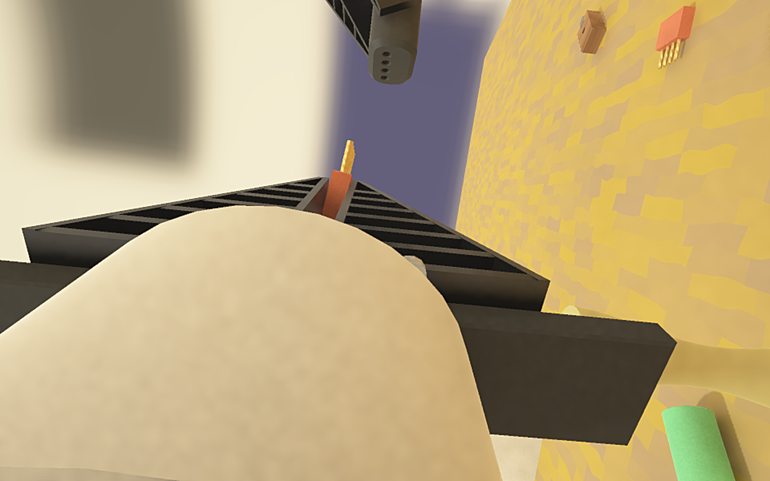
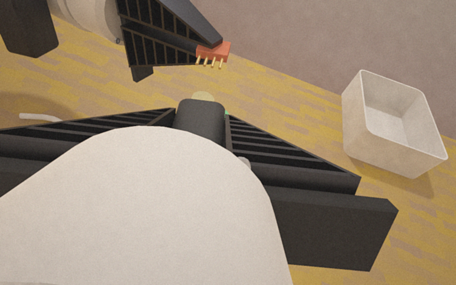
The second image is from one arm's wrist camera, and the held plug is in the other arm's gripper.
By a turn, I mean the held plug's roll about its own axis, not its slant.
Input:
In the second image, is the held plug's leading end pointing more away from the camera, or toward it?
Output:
Toward
